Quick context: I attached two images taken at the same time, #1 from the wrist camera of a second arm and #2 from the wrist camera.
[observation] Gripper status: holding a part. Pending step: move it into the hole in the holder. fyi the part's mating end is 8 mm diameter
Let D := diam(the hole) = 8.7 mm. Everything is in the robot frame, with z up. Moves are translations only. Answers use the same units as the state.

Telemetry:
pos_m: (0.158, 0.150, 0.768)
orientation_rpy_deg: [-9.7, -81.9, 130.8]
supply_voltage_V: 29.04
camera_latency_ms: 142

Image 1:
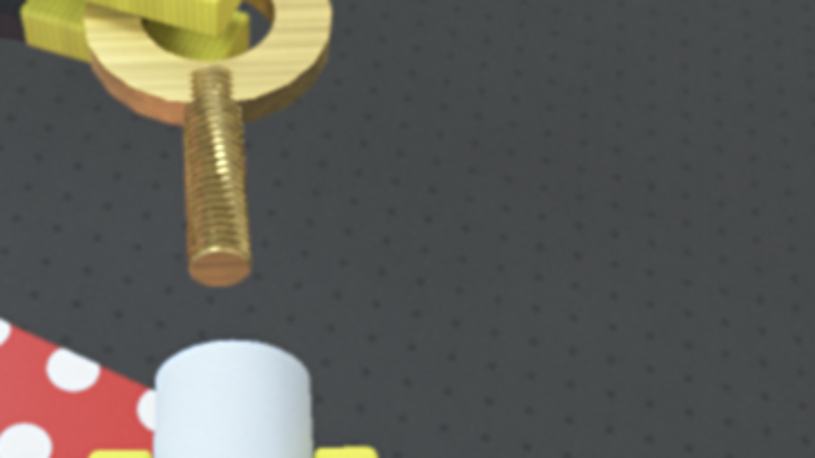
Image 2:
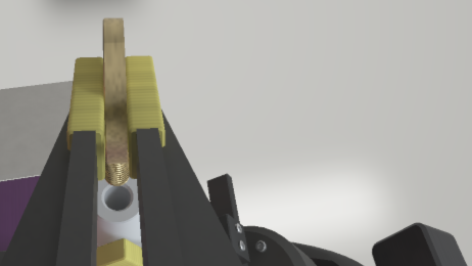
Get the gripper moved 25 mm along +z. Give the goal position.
(0.158, 0.150, 0.793)
